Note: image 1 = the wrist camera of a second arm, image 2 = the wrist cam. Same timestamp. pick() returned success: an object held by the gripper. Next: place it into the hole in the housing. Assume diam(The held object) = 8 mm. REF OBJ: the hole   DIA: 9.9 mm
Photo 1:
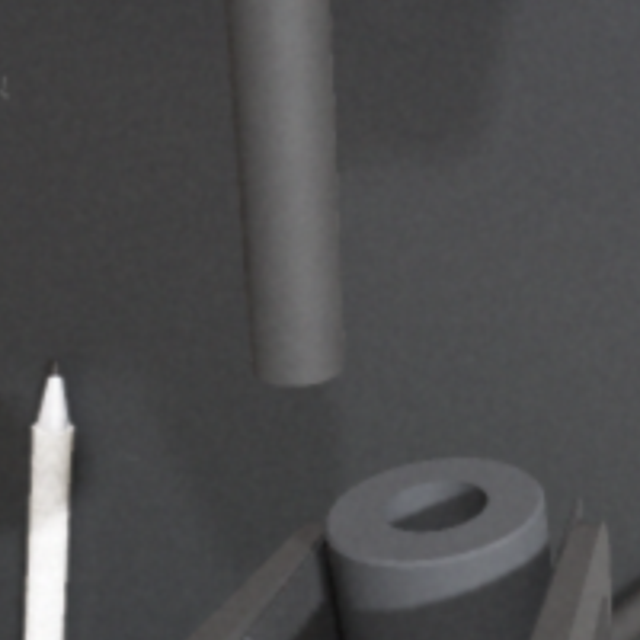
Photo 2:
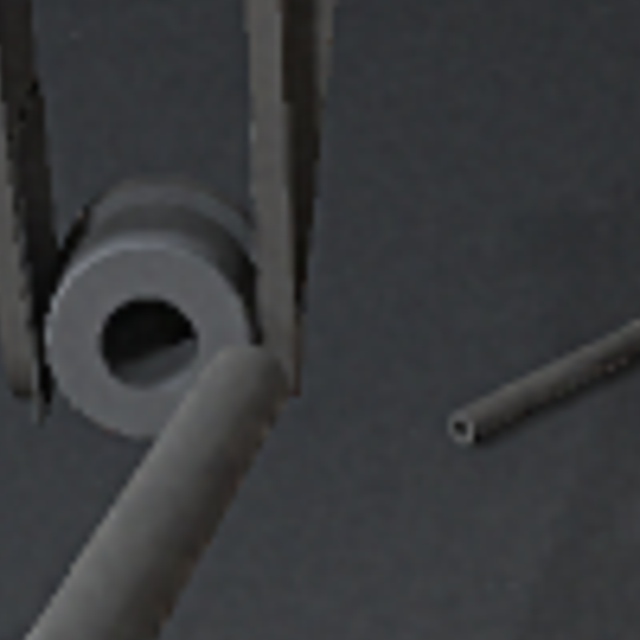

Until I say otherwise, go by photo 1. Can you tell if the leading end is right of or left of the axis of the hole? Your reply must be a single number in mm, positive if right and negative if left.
-10
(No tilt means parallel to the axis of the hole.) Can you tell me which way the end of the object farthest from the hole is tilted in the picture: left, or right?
Right
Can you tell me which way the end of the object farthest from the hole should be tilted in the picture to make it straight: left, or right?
Left
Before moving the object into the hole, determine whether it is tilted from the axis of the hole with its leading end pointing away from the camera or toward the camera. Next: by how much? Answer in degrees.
Away, 4 degrees
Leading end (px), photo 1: (298, 366)
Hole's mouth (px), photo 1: (435, 505)
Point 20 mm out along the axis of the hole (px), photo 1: (408, 308)
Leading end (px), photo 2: (246, 385)
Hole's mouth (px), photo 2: (149, 344)
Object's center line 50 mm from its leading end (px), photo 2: (134, 572)
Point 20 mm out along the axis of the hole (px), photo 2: (130, 409)
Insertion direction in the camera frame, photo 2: [-0.02, -0.40, 0.91]
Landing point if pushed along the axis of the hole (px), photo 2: (254, 338)
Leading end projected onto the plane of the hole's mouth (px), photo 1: (323, 511)
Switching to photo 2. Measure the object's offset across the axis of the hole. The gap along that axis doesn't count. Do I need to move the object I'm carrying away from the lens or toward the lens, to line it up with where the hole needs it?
I need to move it away from the lens.
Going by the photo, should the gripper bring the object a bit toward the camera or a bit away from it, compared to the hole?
A bit away from the camera, 3 mm.
